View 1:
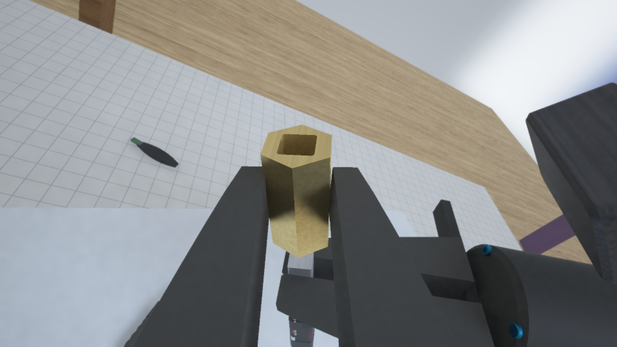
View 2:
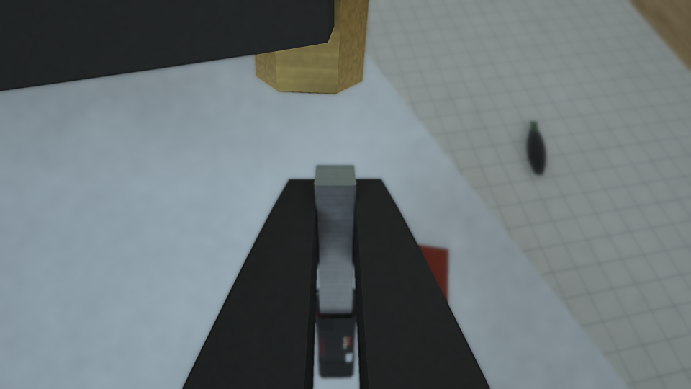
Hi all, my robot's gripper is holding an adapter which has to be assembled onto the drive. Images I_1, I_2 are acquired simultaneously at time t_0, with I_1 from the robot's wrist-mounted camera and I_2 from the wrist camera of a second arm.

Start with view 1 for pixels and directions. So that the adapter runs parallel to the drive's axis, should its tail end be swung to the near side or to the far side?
near side
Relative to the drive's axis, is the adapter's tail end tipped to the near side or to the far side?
far side
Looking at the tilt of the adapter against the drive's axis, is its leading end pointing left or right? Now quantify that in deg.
right, 1°
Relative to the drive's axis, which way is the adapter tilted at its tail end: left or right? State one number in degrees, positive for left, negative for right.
1
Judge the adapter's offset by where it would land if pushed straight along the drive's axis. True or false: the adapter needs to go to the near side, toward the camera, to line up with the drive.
False
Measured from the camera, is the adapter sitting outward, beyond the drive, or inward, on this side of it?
Inward
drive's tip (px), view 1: (300, 258)
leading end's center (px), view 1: (301, 233)
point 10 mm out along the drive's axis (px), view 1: (300, 242)
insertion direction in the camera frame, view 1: [0.00, 0.75, 0.67]
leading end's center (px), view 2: (309, 79)
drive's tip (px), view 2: (335, 174)
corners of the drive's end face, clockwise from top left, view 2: (315, 164), (354, 164), (356, 185), (314, 185)
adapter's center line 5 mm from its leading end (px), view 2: (309, 53)
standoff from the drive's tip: 22 mm
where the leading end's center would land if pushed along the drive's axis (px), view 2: (314, 177)
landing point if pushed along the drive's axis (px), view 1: (302, 269)
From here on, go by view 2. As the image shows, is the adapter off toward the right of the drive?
No
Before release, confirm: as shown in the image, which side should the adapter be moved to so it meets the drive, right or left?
Right
